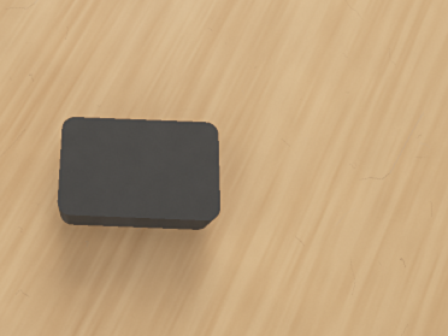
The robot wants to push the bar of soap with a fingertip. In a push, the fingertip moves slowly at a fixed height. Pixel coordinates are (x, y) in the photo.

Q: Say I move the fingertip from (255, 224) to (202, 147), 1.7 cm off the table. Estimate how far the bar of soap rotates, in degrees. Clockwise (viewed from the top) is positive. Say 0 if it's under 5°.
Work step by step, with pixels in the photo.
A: In the photo, it goes mostly up.
The center of mass is at (137, 174).
The push's line passes right of the center of mass.
Pushing up, right of the center of mass, turns it counterclockwise.
Answer: -20
